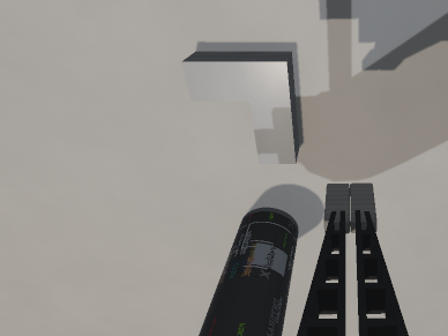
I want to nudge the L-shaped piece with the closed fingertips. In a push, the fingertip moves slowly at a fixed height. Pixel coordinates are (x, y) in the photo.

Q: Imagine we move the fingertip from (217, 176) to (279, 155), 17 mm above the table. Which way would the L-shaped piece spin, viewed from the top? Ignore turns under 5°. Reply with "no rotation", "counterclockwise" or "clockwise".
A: counterclockwise
